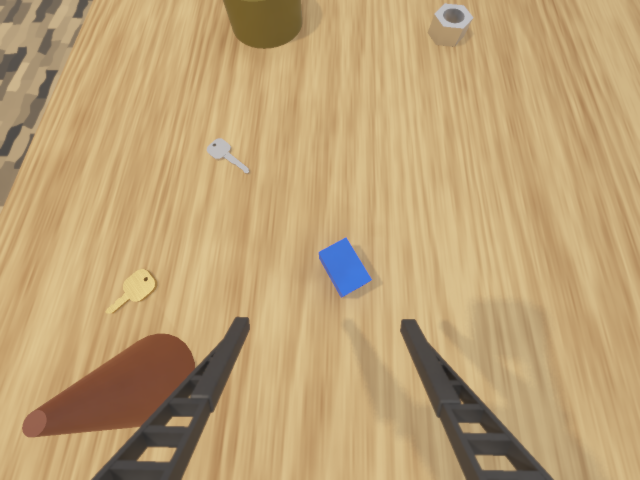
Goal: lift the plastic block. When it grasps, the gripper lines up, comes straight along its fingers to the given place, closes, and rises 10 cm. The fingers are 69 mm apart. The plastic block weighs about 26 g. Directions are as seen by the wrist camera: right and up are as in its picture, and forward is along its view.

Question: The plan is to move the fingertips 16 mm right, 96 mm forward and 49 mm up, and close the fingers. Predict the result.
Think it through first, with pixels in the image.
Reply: Open fingertips: [300, 227] and [382, 227]
Their height above the table: 26 mm
Way in: clear.
Between the pads: nothing. They close 5 mm to the side of it.
Answer: The fingers miss it, and close on air.
